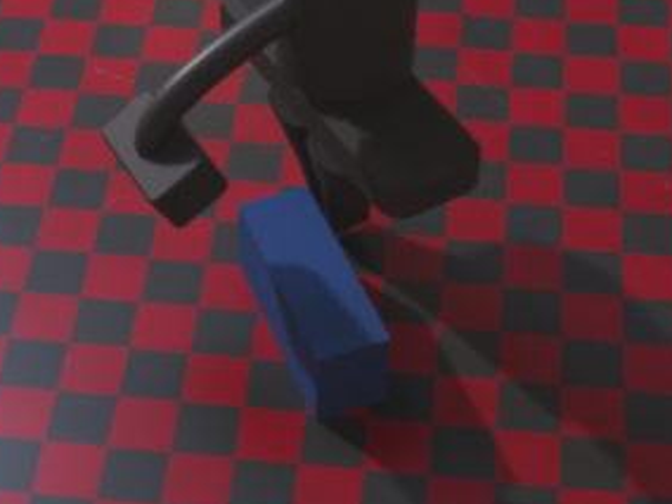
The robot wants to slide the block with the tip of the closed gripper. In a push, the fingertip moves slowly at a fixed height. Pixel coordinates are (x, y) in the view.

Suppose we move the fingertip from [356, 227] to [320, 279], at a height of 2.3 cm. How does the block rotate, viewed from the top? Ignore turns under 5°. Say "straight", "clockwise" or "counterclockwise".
counterclockwise
